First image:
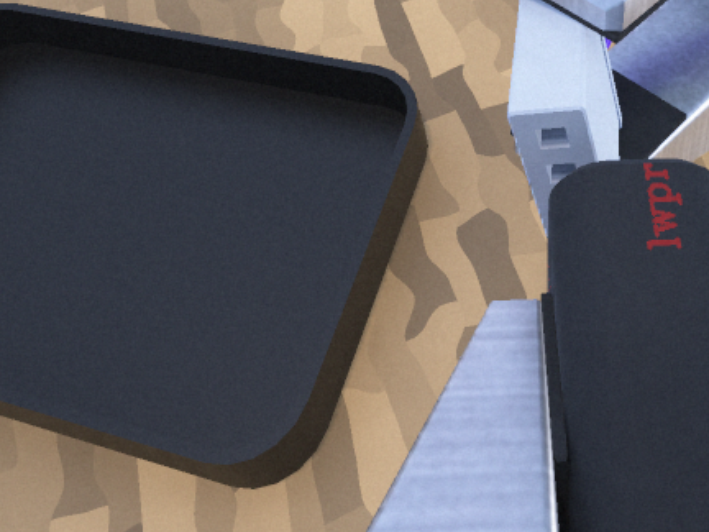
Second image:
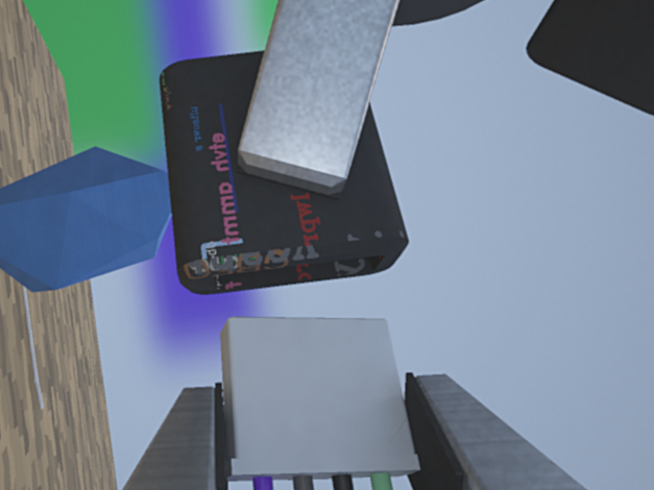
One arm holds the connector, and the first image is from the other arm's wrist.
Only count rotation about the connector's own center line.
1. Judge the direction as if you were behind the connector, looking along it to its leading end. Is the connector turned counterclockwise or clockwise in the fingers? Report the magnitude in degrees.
11° clockwise
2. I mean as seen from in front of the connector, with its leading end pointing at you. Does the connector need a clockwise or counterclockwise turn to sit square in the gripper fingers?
Clockwise
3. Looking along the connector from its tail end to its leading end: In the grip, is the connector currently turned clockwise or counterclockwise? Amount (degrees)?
11° clockwise
